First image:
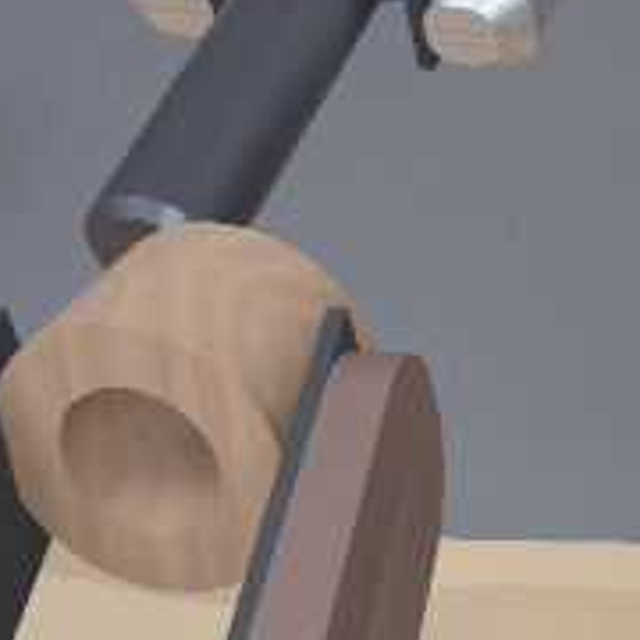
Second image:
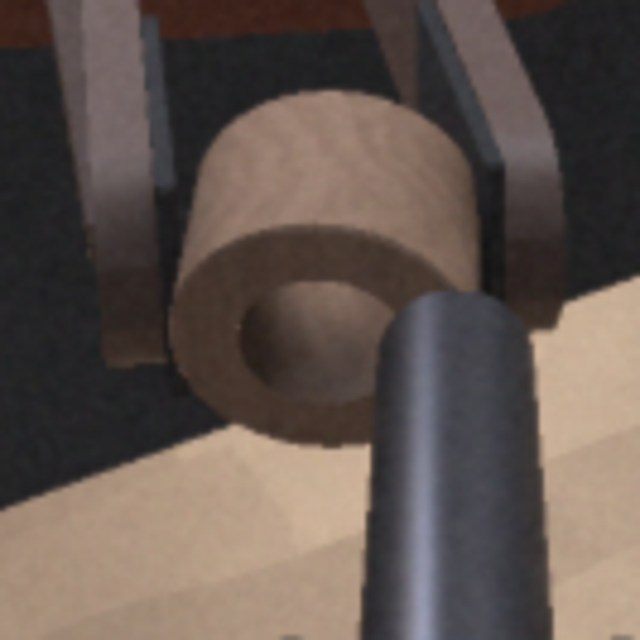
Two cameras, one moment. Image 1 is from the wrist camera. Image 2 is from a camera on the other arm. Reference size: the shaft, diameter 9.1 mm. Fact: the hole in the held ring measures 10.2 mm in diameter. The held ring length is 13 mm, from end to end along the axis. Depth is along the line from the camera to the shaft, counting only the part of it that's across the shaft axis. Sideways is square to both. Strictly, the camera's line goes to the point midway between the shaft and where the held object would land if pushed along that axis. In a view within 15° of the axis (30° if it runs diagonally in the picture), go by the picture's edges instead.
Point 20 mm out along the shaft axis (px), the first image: [8, 484]
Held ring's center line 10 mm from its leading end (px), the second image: [334, 238]
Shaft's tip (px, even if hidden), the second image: [455, 351]
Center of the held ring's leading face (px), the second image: [321, 343]
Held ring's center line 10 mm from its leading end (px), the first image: [168, 433]
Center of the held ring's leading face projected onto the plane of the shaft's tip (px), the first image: [274, 298]
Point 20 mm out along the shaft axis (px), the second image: [455, 207]

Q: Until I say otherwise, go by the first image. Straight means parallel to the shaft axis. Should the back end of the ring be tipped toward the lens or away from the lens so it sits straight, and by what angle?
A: Away from the lens, 11°

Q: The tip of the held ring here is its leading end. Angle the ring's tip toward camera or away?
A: toward
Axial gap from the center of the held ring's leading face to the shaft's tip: 5.1 mm
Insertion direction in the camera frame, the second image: [0.00, 0.42, -0.91]
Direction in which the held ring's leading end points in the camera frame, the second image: [-0.04, 0.63, -0.77]
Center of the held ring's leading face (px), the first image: [244, 352]

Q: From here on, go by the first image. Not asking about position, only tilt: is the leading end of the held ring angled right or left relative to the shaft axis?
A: Right
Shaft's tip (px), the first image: [146, 259]
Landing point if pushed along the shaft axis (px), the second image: [317, 384]
